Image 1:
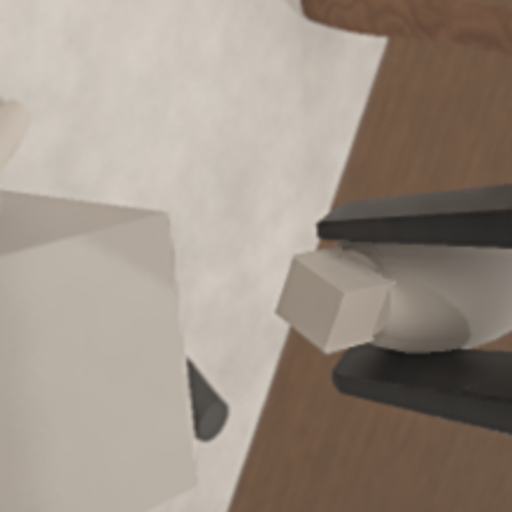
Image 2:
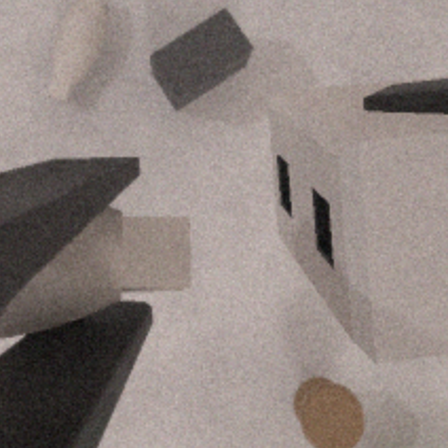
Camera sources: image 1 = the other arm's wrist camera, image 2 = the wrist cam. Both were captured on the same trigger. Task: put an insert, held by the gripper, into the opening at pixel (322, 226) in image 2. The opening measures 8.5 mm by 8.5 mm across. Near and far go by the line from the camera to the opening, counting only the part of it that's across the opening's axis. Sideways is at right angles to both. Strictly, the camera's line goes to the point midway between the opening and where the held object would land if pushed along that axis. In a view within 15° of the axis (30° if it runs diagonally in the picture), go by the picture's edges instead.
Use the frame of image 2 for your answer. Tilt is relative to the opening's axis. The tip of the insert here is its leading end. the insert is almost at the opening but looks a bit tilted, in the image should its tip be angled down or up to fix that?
its tip should be angled up.
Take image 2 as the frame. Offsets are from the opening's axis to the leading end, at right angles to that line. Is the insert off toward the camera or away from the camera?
toward the camera
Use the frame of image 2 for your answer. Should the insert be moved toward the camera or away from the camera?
away from the camera
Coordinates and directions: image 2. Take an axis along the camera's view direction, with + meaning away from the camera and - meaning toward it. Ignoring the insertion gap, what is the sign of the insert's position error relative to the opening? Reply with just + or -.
-
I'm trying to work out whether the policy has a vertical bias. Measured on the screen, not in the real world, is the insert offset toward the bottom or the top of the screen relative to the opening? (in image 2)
Bottom
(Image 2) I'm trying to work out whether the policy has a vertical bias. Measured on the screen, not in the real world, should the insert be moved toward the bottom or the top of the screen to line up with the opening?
Top
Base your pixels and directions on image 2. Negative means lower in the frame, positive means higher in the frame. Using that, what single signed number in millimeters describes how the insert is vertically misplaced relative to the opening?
-1.6 mm
